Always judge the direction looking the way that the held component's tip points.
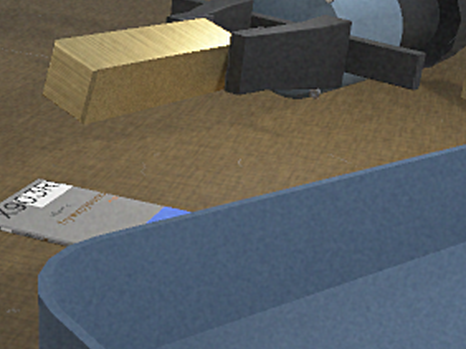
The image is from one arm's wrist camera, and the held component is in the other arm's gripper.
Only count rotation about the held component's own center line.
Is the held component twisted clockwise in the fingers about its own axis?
no

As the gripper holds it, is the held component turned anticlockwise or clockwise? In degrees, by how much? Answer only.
anticlockwise, 15°

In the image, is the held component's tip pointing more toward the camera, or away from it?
toward
